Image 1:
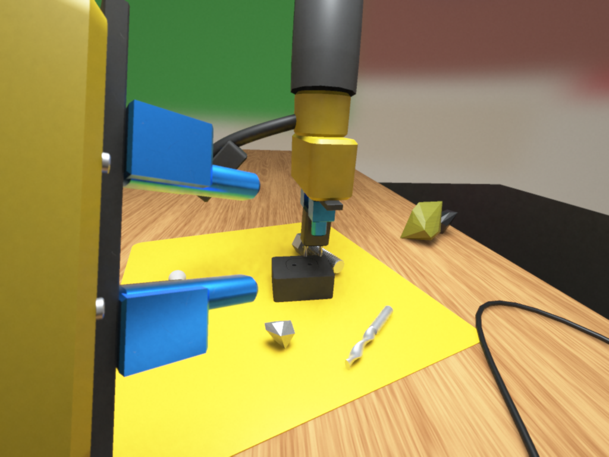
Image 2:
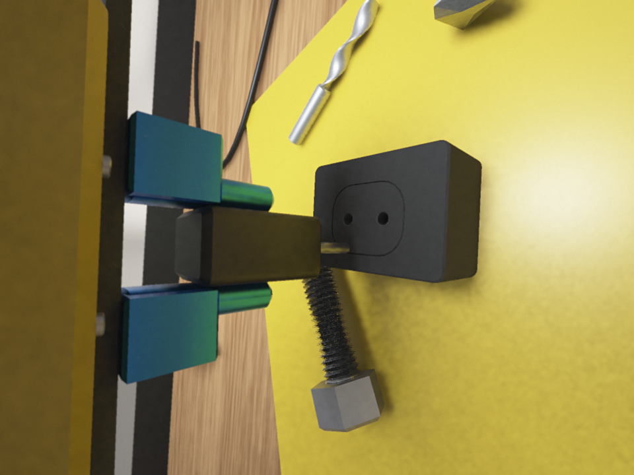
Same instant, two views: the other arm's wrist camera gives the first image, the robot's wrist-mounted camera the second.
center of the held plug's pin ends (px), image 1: (312, 256)
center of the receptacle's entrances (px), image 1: (302, 264)
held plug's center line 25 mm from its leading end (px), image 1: (314, 237)
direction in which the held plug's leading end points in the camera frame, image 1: [-0.08, 0.93, 0.37]
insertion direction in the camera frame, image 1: [-0.04, 0.93, 0.38]
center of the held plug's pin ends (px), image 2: (332, 247)
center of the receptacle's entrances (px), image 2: (364, 218)
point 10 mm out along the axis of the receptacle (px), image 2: (348, 216)
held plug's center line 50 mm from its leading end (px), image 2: (226, 246)
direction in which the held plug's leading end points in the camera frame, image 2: [0.75, 0.03, 0.66]
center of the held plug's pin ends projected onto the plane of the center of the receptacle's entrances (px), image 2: (337, 247)
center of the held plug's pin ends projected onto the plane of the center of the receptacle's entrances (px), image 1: (312, 258)

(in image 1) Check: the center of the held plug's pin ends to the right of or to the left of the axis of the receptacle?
right

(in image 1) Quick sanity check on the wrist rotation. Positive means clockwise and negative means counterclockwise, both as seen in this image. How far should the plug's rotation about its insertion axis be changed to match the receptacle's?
3°

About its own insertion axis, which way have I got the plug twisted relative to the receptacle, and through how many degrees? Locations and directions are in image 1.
Counterclockwise, through 3 degrees.

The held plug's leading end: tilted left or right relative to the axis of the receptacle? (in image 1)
left

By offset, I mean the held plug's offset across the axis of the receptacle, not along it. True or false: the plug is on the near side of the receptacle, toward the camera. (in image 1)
False

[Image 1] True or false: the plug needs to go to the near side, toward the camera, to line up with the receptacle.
True
